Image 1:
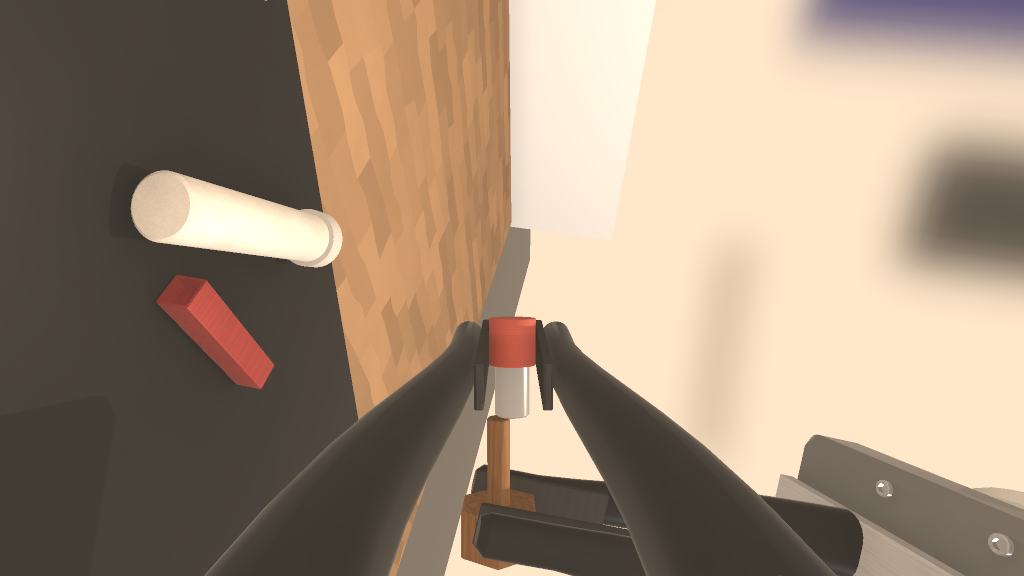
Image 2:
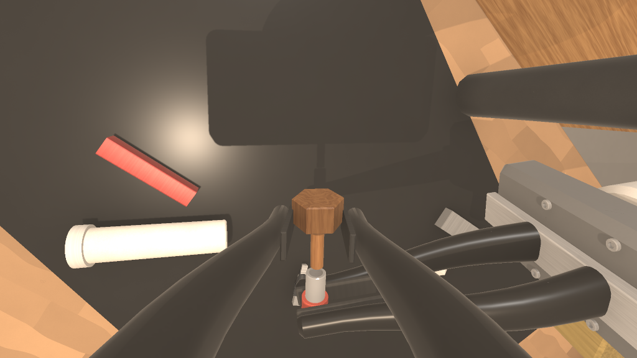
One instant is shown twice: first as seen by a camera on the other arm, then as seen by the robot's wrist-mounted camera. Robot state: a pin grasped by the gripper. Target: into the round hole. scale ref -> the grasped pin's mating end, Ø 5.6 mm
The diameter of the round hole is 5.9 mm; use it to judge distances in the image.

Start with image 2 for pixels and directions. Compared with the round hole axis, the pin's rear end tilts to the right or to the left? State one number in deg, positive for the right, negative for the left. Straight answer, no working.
-1
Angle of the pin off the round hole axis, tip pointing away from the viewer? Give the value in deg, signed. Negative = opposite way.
1
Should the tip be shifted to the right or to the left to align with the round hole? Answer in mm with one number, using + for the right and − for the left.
-0.3
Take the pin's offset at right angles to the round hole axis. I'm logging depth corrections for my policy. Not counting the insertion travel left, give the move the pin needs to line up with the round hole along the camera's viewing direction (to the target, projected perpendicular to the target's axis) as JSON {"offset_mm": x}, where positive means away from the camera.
{"offset_mm": -3.5}
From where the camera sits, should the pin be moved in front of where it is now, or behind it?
in front
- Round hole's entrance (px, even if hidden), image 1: (512, 414)
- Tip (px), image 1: (498, 417)
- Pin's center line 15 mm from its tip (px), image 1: (498, 477)
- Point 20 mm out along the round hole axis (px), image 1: (511, 495)
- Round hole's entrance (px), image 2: (316, 272)
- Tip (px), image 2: (316, 266)
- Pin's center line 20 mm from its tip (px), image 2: (317, 225)
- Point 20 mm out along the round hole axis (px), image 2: (317, 230)
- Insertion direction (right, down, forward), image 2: [-0.04, 0.93, 0.37]
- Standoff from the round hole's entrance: 0.6 mm
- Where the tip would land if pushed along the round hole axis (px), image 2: (316, 267)
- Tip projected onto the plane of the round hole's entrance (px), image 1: (498, 415)
